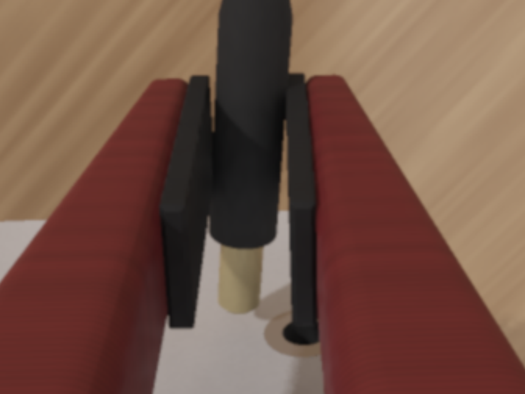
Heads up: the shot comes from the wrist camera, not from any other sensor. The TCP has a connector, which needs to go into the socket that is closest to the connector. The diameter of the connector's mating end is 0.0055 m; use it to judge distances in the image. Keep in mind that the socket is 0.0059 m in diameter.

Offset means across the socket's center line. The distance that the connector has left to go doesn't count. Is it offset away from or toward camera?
Away
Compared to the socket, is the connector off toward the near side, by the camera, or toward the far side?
Toward the far side, 1.6 mm.
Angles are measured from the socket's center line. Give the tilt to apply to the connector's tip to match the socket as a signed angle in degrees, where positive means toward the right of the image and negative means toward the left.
+6°
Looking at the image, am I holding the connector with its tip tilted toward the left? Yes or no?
Yes
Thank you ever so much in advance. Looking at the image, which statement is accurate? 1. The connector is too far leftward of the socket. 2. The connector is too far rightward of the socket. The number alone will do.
1
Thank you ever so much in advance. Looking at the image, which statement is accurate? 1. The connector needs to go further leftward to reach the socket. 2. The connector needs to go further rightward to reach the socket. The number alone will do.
2
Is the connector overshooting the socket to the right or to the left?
left
